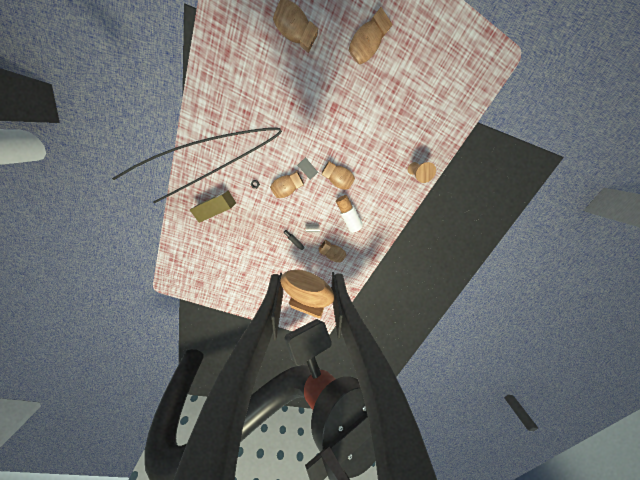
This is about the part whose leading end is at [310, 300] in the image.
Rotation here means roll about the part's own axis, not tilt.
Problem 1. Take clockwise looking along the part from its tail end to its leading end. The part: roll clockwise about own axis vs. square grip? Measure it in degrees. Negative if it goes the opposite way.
22
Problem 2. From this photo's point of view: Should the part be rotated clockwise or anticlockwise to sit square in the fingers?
anticlockwise
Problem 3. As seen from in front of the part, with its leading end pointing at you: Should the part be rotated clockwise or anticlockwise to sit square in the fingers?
clockwise
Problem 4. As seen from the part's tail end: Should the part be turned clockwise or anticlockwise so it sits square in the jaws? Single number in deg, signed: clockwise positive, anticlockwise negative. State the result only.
-22
